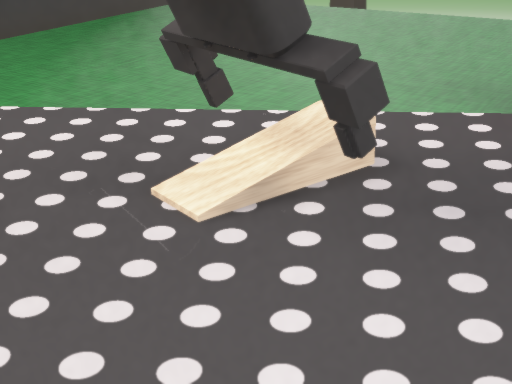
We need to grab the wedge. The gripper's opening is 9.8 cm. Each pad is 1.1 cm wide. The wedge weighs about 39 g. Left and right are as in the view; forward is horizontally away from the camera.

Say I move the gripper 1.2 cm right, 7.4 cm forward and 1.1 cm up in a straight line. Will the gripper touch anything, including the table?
No.
